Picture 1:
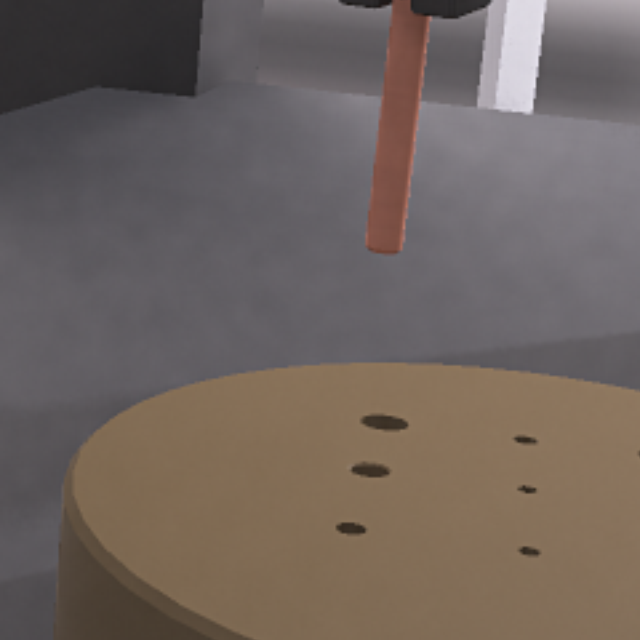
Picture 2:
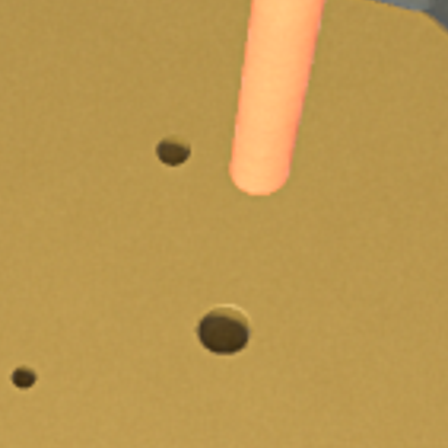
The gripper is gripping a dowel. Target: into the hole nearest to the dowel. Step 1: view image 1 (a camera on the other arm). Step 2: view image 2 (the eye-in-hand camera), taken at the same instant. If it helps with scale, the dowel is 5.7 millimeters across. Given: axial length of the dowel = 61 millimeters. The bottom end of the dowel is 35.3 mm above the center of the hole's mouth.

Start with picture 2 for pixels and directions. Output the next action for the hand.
Shift the dowel 3 mm toward the viewer. Then slide it straight in.
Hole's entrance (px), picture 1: (369, 469)
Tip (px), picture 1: (382, 251)
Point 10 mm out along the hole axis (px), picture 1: (376, 408)
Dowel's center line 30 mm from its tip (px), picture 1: (406, 52)
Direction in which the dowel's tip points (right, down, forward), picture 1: [-0.12, 0.98, 0.18]
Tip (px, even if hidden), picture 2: (259, 171)
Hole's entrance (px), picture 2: (224, 329)
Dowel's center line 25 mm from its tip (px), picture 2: (284, 26)
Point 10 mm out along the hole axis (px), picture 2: (231, 296)
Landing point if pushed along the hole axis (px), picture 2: (231, 310)
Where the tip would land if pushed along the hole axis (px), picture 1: (359, 473)

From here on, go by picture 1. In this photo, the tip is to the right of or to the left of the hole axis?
Left

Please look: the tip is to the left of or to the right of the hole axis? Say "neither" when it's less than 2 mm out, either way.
neither

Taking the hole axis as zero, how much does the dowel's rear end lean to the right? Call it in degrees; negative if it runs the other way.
1
